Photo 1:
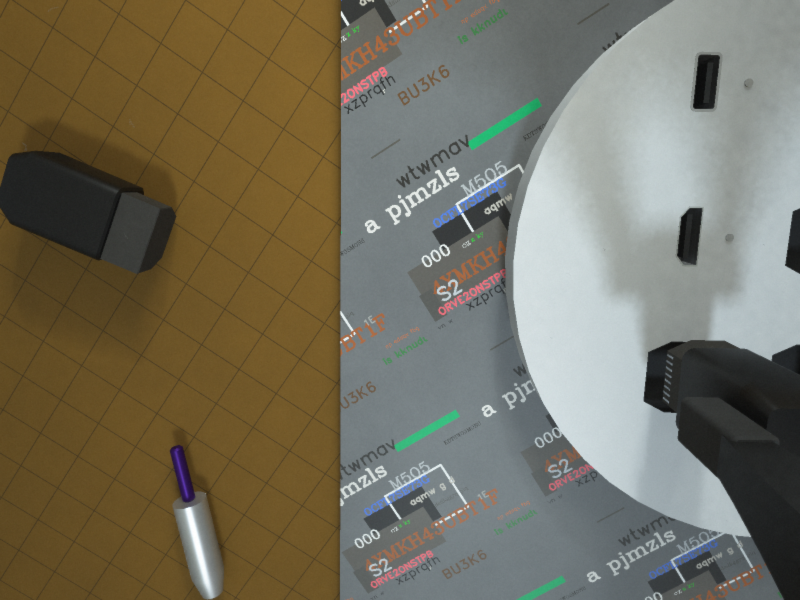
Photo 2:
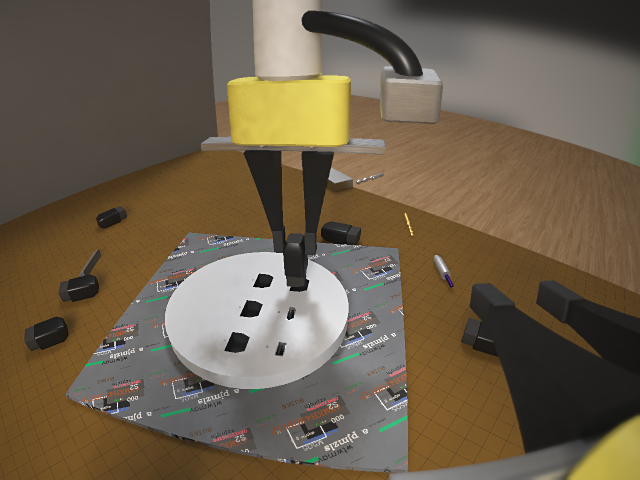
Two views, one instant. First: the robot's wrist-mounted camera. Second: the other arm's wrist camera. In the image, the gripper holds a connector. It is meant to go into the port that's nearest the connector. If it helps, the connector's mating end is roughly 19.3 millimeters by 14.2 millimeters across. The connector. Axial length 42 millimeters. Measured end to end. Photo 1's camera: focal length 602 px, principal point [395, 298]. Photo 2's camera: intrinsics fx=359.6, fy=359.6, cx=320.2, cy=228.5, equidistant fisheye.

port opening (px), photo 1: [673, 377]
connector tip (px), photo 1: [692, 376]
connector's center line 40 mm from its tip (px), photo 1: [788, 441]
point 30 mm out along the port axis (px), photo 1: [731, 420]
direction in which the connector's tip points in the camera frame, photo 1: [0.02, -0.19, 0.98]
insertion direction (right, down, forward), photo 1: [0.03, -0.19, 0.98]
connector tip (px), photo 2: [297, 280]
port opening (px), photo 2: [299, 284]
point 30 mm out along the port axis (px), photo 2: [298, 256]
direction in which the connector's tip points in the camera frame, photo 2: [0.01, 0.87, 0.49]
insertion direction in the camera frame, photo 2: [0.00, 0.87, 0.49]
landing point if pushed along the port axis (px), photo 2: [297, 286]
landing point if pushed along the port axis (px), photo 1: [681, 368]
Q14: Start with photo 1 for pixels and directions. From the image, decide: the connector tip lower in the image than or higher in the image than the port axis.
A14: higher
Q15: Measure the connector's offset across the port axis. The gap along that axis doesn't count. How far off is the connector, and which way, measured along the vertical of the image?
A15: 2.5 mm toward the top
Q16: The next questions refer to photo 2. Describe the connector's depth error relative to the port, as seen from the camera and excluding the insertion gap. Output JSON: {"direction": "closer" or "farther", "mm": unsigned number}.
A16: {"direction": "closer", "mm": 2.1}
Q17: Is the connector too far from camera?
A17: No
